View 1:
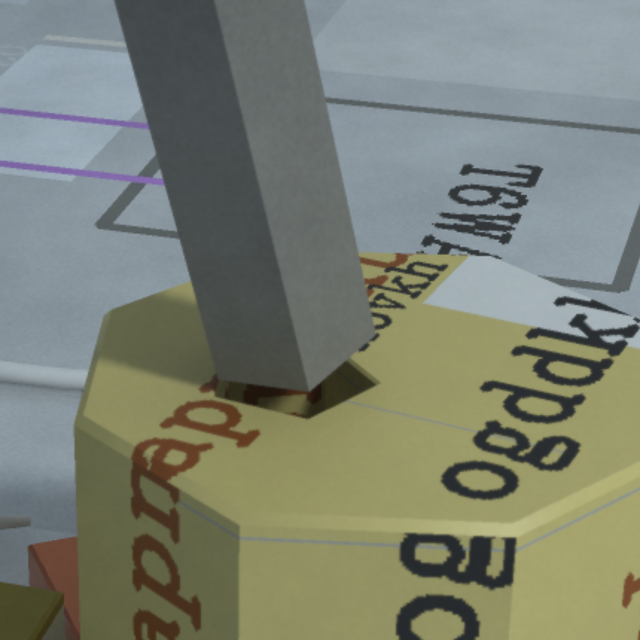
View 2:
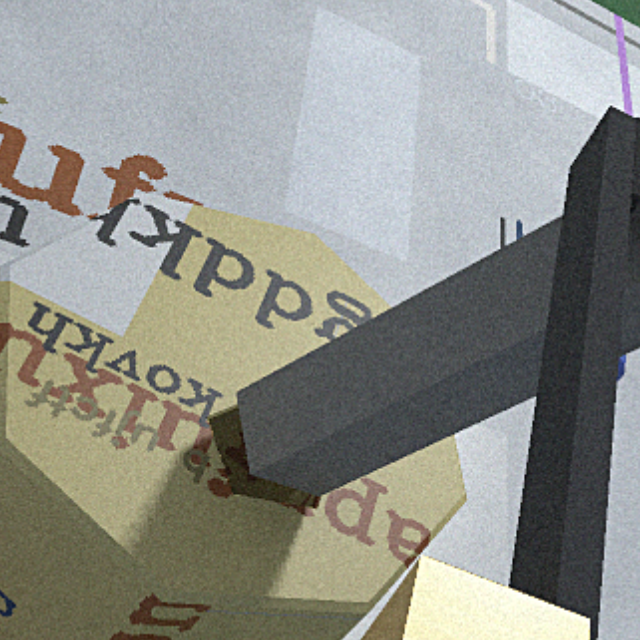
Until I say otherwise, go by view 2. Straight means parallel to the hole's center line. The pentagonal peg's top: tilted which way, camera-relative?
Toward the camera.
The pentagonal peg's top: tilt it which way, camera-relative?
Away from the camera.
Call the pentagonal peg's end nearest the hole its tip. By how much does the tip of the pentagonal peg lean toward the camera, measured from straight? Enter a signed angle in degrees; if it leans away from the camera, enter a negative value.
-2°
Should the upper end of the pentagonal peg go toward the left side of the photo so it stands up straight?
Yes
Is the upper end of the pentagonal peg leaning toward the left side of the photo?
No
